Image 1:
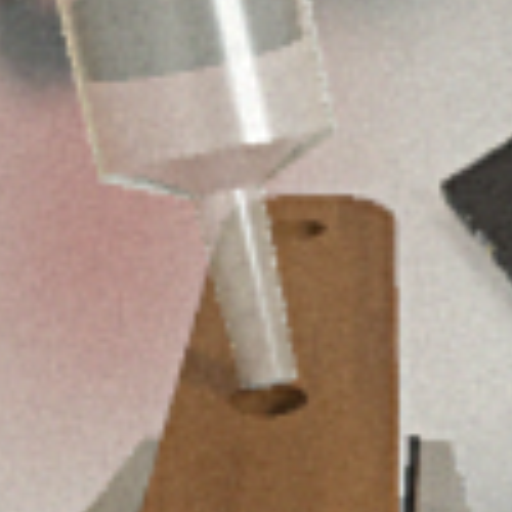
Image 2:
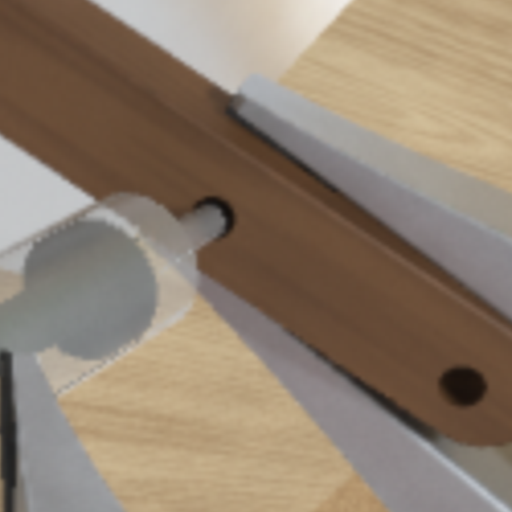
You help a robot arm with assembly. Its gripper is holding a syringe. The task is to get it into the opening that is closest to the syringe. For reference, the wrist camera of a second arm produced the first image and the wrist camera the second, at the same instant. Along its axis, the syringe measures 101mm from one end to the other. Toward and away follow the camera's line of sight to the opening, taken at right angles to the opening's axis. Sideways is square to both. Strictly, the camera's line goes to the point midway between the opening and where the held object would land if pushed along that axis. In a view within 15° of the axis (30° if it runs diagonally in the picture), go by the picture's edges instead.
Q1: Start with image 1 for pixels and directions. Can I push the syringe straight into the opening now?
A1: No. Swing the syringe's back end 10° to the right and 19° toward the viewer, pivoting on its tip. Then slide it straight in.
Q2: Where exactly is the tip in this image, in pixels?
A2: (269, 382)
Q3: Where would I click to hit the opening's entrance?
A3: (268, 399)
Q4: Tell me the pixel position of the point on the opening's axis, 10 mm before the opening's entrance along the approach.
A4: (262, 287)
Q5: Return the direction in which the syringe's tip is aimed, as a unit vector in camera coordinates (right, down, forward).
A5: [0.20, 0.97, 0.15]
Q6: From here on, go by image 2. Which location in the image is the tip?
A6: (210, 220)
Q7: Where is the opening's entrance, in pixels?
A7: (212, 218)
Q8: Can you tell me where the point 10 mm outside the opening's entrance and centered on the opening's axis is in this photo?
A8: (199, 243)
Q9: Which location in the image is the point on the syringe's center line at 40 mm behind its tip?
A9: (41, 316)
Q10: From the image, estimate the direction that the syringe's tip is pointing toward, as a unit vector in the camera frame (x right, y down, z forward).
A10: [0.66, -0.38, 0.65]
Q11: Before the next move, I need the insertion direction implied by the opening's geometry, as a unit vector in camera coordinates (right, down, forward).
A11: [0.34, -0.45, 0.82]
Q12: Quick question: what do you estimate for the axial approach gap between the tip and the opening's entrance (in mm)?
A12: 1.5 mm
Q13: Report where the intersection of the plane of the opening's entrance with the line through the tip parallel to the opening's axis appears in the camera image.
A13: (212, 217)
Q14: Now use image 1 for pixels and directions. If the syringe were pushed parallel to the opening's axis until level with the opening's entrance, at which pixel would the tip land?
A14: (270, 399)
